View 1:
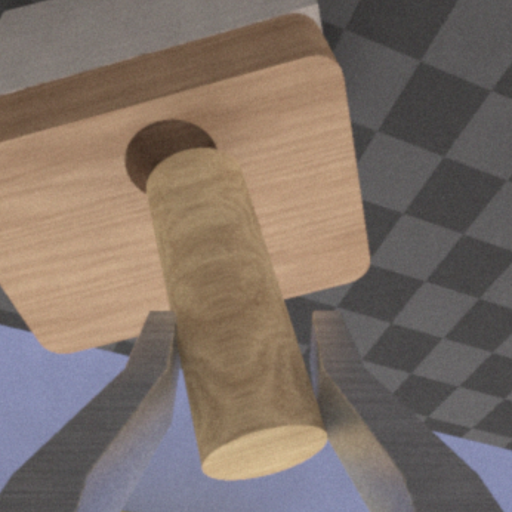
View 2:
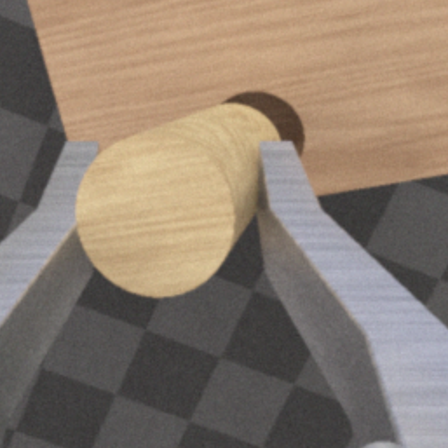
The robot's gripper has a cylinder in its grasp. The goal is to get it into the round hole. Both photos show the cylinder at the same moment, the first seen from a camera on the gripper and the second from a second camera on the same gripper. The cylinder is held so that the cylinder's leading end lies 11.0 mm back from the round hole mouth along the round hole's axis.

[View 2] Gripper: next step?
Swing the cylinder's back end 8° to the right and 12° away from the viewer, pivoting on its tip. Move the cylinder 4.9 mm to the right and 0.6 mm toward the viewer. Then push it straight in.
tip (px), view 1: (195, 184)
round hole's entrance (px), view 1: (172, 162)
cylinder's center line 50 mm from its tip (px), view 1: (243, 371)
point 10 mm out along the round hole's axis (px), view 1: (173, 184)
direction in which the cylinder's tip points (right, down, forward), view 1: [-0.23, -0.79, 0.56]
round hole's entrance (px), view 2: (255, 138)
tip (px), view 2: (231, 154)
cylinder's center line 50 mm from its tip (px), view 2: (180, 194)
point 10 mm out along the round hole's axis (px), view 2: (254, 153)
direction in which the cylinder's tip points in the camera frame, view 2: [0.23, -0.06, 0.97]
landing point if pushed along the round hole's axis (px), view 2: (234, 138)
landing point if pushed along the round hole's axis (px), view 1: (192, 160)
